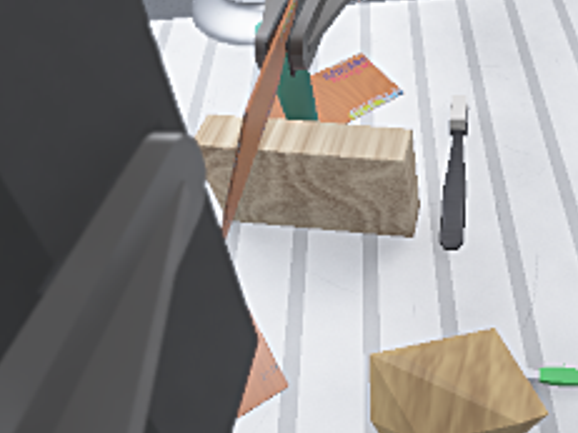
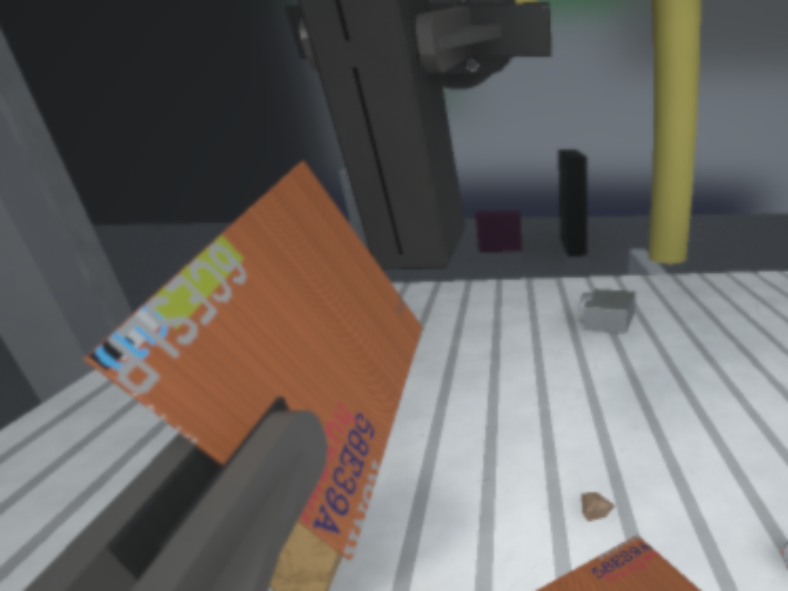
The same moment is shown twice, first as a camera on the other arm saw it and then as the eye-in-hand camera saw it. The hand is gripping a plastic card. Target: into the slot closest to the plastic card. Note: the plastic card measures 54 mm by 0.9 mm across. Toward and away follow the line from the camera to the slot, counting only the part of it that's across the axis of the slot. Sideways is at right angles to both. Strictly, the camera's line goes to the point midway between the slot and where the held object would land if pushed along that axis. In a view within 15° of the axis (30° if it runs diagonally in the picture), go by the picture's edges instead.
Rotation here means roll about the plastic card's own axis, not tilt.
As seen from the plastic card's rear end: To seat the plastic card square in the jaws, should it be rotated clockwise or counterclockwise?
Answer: clockwise
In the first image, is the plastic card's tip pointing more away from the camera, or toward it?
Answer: toward
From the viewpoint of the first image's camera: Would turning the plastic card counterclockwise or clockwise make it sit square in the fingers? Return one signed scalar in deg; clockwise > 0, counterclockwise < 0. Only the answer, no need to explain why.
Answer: -20
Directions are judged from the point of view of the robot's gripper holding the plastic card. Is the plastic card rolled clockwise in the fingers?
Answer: no
